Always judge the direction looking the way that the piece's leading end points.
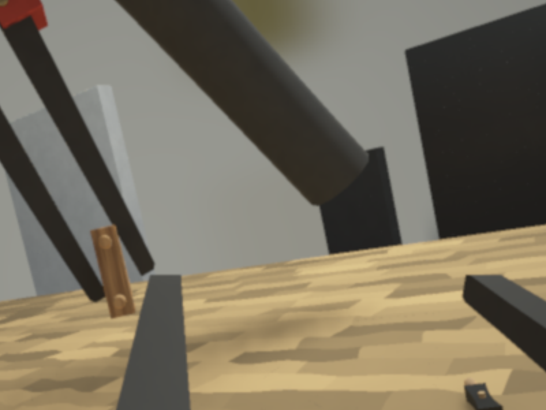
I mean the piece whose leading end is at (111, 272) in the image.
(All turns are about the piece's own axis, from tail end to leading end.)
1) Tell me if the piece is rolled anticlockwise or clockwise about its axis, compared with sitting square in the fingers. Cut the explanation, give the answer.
Anticlockwise
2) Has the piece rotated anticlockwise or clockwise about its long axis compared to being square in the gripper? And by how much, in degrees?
16 deg anticlockwise
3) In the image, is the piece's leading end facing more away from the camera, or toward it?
Toward
